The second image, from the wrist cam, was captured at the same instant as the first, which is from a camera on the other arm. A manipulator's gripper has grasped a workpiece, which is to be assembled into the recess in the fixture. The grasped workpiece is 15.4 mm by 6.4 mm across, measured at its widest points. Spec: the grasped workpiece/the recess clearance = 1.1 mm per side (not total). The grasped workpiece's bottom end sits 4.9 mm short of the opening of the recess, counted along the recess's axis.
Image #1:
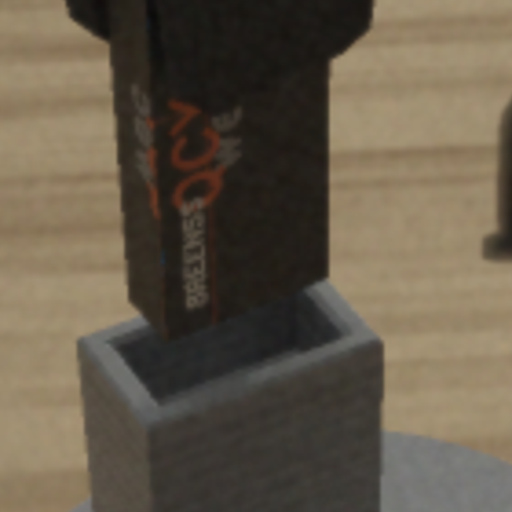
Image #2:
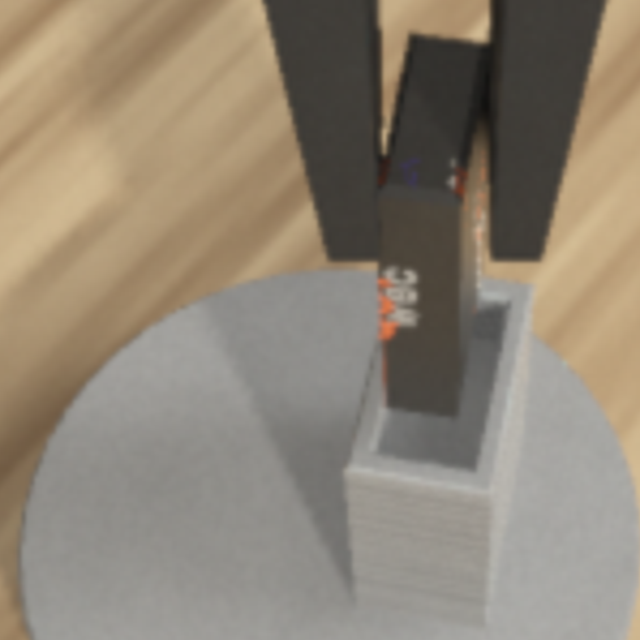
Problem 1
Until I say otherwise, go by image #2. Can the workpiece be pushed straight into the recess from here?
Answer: No. Turn the workpiece 2.2° clockwise, as seen from its top. Then push it straight in.

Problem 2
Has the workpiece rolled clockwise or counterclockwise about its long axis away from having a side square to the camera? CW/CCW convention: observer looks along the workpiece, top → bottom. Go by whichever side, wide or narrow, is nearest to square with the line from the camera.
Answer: clockwise

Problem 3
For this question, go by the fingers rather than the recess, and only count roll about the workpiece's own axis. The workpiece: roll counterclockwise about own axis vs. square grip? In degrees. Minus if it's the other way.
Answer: -8.9
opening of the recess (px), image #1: (229, 337)
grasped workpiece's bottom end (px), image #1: (229, 296)
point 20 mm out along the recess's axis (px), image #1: (221, 136)
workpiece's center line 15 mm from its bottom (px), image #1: (223, 142)
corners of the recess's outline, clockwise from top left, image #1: (112, 342), (296, 275), (346, 332), (159, 402)
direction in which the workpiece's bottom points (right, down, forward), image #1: [0.03, 0.63, 0.78]
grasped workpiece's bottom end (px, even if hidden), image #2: (434, 341)
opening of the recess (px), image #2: (442, 372)
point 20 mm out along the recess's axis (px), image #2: (443, 253)
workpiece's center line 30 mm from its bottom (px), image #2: (434, 141)
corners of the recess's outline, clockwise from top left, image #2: (415, 284), (506, 299), (471, 466), (375, 449)
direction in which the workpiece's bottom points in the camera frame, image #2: [0.00, 0.52, 0.86]
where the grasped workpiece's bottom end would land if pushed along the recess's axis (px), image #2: (434, 369)
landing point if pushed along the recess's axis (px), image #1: (231, 343)
